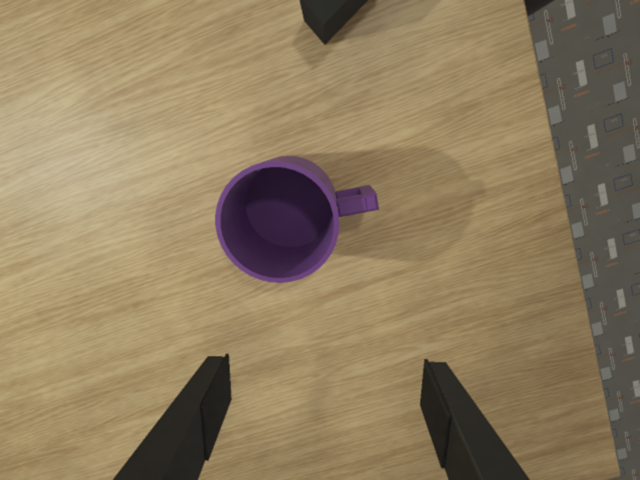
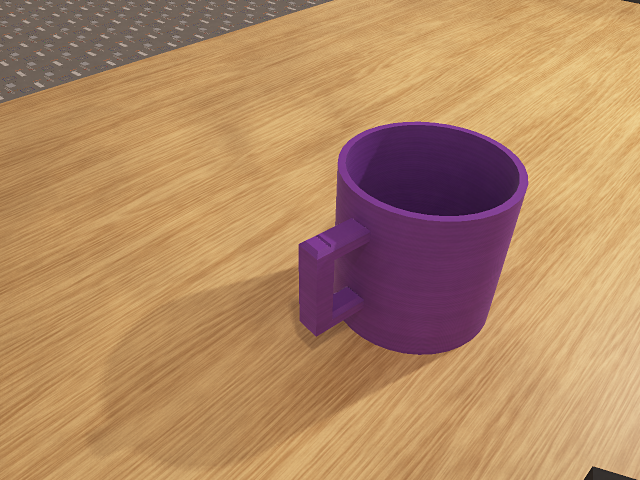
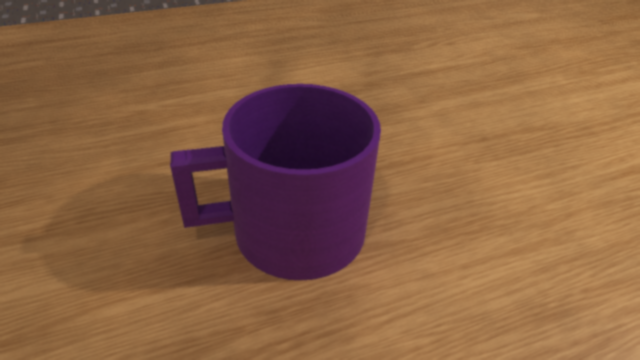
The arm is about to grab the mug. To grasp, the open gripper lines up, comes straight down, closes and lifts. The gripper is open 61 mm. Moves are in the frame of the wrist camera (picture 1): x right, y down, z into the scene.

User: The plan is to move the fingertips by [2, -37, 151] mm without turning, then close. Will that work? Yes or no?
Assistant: Yes

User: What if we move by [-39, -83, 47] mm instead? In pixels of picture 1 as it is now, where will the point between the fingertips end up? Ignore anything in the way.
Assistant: [236, 152]

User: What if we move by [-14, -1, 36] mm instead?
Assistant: [291, 344]

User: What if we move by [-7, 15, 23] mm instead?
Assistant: [306, 394]

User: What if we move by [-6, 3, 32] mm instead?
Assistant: [309, 357]

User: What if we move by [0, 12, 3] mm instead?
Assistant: [325, 413]

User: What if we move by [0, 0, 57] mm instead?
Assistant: [323, 333]

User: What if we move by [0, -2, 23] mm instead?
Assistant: [324, 352]
